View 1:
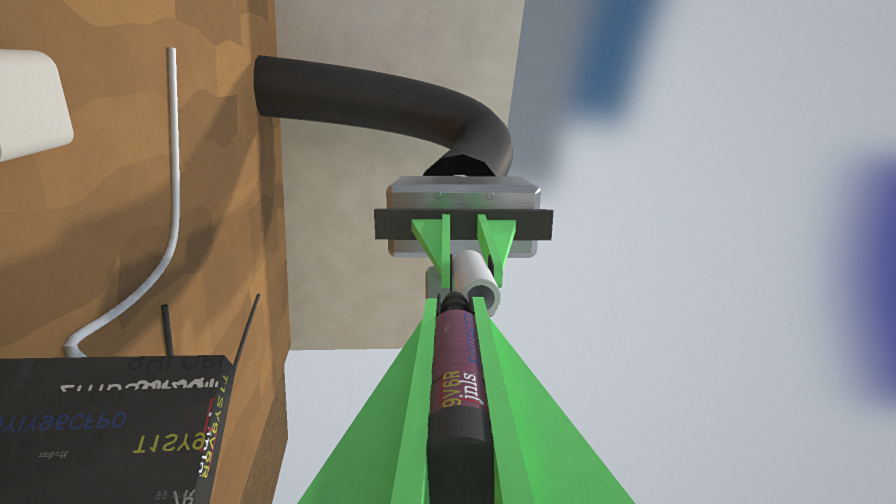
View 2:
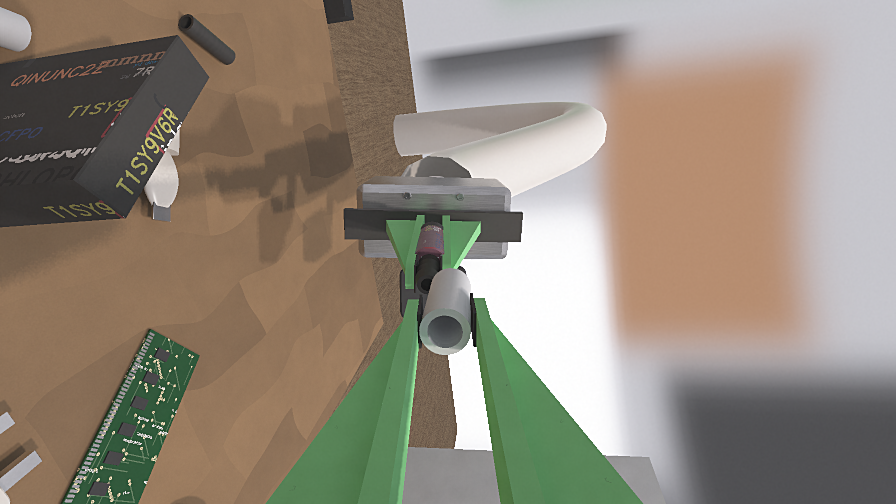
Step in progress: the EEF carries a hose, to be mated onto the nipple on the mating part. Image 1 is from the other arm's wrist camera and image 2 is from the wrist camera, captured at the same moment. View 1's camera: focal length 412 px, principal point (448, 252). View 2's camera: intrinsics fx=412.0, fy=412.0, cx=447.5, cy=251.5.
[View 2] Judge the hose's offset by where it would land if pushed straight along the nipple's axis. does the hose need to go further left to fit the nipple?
yes
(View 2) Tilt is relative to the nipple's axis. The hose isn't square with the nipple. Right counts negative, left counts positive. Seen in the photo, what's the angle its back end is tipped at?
4°
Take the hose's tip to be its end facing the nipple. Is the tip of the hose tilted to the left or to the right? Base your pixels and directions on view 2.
The tip is tilted to the right.
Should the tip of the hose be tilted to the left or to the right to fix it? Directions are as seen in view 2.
The tip should be tilted to the left.
